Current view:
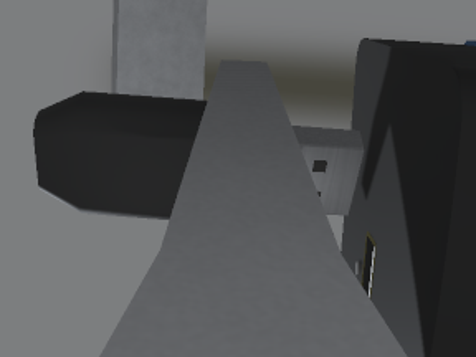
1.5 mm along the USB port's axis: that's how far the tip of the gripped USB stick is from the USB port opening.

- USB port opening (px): [366, 283]
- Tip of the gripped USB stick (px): [355, 174]
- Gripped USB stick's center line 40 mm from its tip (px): [67, 152]
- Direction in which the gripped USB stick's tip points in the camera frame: [0.99, 0.08, 0.08]
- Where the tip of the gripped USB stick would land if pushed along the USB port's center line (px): [365, 174]
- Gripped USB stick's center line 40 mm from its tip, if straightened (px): [67, 164]
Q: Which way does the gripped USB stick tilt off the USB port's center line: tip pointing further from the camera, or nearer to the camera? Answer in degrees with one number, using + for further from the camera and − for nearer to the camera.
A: 1
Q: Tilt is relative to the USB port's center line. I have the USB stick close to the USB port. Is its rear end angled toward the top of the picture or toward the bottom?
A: Top
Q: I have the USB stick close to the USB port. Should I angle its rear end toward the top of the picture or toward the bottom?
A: Bottom
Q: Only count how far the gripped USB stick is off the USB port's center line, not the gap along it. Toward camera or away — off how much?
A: 2.0 mm away from the camera.
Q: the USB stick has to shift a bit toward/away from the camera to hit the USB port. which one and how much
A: toward, 2.0 mm
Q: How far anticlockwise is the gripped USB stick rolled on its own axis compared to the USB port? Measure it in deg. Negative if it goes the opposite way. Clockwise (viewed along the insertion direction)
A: -23
